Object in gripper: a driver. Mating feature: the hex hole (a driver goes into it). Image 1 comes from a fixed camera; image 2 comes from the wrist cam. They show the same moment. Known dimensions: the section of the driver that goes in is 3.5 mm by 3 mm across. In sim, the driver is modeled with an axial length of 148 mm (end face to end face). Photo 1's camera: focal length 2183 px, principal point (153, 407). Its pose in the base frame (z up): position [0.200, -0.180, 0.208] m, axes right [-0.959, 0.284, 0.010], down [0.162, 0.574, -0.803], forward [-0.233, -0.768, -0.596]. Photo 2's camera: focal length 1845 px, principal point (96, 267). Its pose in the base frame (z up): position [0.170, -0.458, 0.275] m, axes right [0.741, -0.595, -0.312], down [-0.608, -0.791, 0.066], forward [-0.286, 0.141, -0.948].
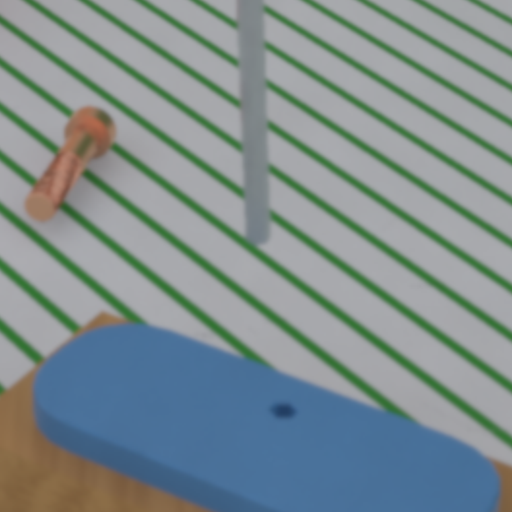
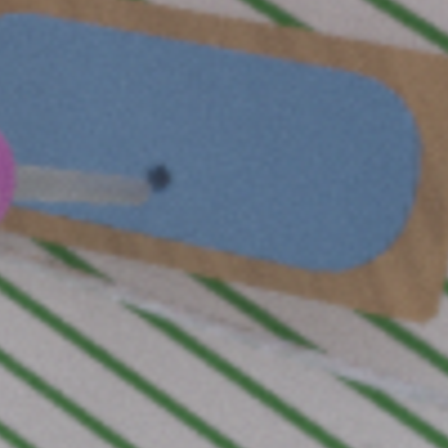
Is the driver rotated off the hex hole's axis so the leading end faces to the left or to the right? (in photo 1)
right
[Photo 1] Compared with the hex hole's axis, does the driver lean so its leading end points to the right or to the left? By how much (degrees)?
right, 4 degrees
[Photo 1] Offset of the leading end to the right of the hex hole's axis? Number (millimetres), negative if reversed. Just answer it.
-4.8
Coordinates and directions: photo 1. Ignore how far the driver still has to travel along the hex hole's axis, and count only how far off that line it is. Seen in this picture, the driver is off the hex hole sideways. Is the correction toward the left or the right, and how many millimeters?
Toward the right, 4.8 mm
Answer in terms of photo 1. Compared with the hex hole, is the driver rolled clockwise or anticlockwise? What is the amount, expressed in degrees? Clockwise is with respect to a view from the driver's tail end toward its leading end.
Hard to tell from this view: probably between 3 degrees clockwise and 29 degrees anticlockwise. I'd look again from closer, or from another side.
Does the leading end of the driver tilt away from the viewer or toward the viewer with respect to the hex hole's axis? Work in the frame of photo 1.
away
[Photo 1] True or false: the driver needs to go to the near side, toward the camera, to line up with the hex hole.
True
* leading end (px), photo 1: (258, 239)
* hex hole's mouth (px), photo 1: (284, 409)
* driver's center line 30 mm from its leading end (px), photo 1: (251, 46)
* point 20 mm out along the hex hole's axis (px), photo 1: (290, 294)
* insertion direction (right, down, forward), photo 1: [-0.01, 0.80, 0.60]
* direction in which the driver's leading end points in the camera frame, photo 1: [0.06, 0.79, 0.61]
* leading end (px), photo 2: (139, 191)
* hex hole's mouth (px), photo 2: (157, 178)
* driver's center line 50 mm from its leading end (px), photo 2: (24, 182)
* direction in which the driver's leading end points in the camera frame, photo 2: [0.26, -0.02, 0.97]
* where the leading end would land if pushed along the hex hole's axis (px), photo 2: (194, 186)
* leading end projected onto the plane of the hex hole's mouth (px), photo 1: (251, 396)
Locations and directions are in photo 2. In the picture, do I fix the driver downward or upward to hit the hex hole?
Fix it upward in the picture.
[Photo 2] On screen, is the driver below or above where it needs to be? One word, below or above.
below
